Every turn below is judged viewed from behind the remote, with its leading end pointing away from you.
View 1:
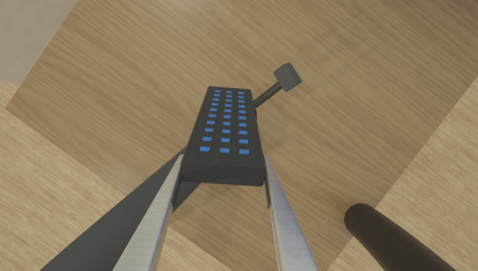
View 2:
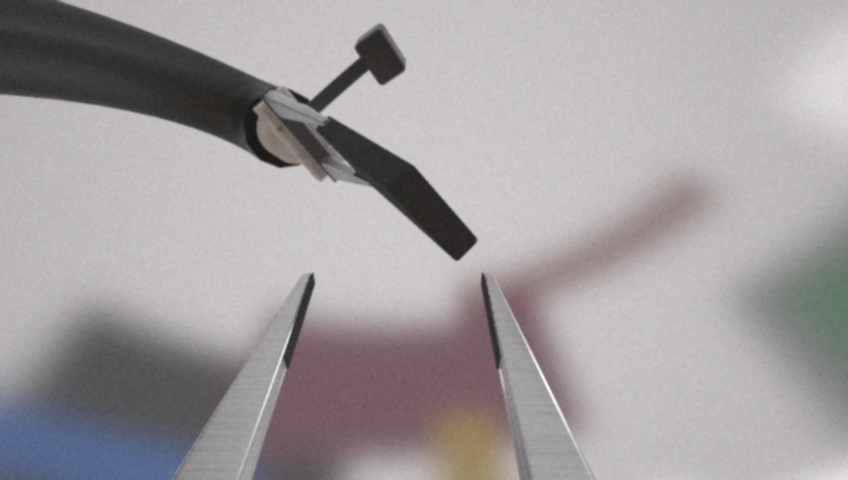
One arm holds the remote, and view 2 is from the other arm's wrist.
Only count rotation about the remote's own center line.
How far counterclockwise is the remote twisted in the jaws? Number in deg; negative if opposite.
-4.6
